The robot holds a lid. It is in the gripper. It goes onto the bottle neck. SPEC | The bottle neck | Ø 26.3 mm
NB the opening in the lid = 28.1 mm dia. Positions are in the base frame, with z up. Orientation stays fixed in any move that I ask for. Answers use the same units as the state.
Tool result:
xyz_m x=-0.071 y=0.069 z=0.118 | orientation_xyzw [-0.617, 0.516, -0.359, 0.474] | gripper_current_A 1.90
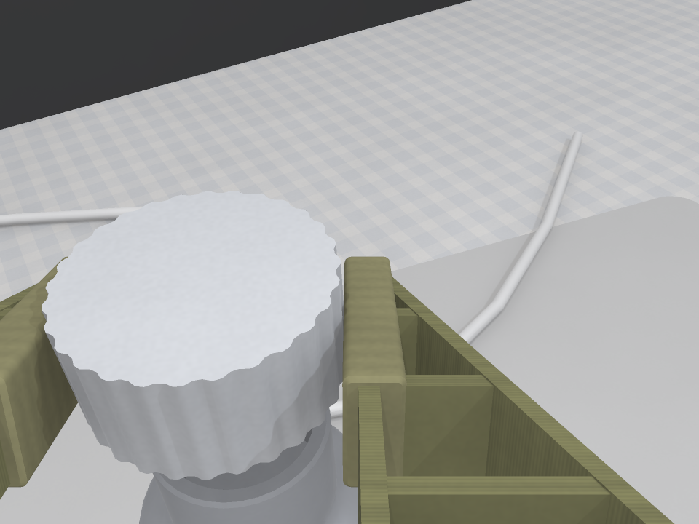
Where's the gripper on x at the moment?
-0.071 m

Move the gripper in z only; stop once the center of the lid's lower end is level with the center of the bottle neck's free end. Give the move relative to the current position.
x=0.000 y=0.000 z=-0.013

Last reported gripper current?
1.90 A
